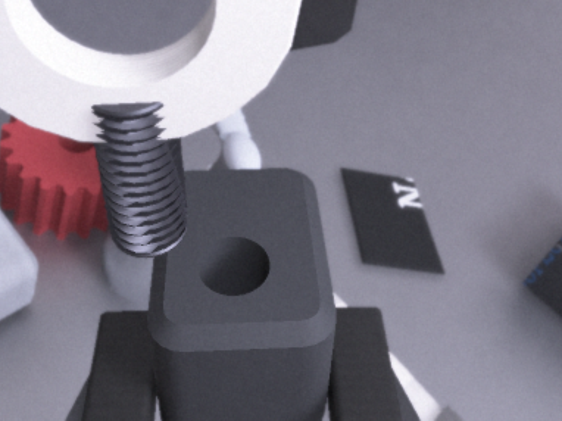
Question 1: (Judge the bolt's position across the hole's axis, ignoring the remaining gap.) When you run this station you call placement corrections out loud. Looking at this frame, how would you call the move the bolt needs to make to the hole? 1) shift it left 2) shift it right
2
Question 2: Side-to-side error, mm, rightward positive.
-9.1 mm
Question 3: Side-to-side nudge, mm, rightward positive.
9.1 mm
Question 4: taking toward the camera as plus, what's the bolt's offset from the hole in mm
+7.6 mm
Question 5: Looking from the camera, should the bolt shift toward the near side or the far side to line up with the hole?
Far side
